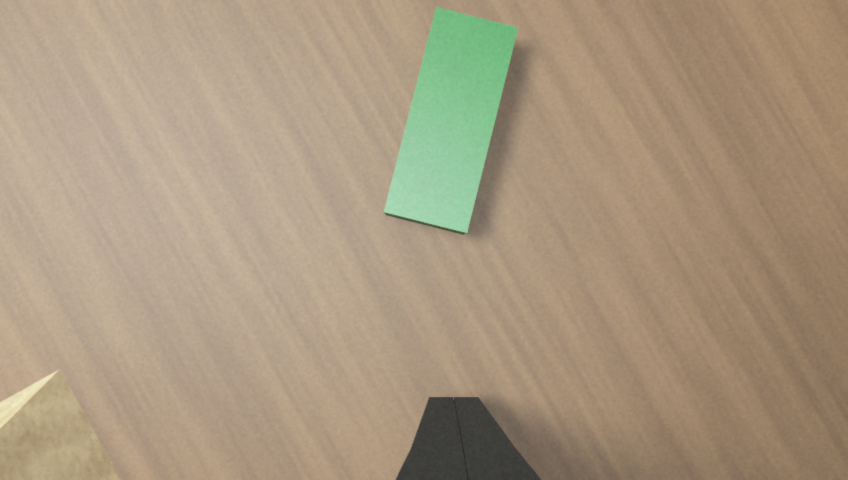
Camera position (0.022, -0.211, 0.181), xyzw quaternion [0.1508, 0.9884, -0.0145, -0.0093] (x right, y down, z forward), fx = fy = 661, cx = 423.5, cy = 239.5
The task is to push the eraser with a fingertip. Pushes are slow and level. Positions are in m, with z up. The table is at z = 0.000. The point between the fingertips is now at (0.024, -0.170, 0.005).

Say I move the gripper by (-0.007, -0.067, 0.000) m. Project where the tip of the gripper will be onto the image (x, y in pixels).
(402, 162)

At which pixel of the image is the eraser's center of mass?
(450, 124)

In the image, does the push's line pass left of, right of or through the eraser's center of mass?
Left of it

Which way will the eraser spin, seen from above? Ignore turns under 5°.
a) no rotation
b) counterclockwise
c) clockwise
c
